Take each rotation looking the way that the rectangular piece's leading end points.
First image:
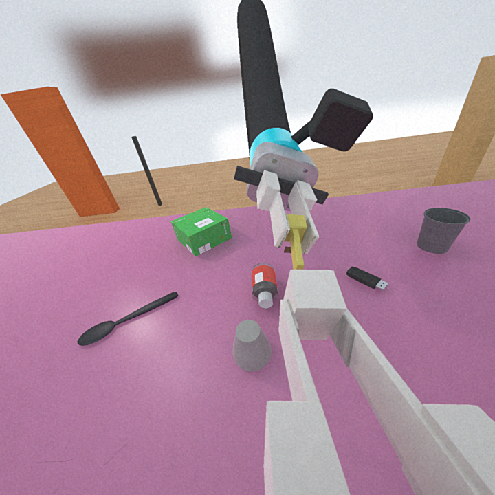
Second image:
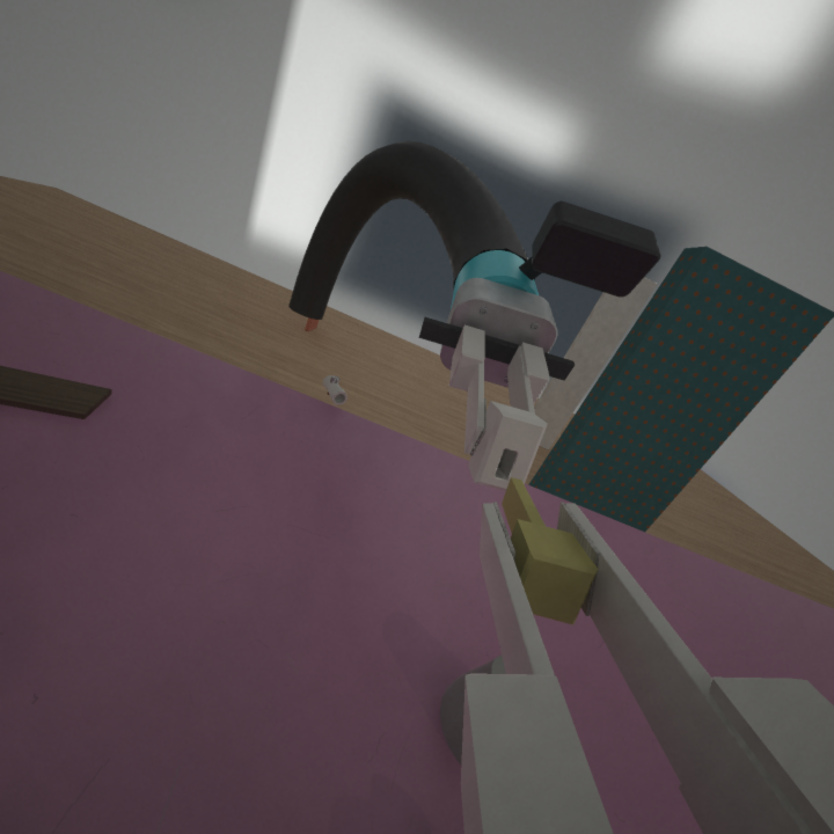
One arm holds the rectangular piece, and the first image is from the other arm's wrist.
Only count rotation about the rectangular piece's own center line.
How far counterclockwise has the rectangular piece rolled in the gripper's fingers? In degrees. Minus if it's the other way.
-14
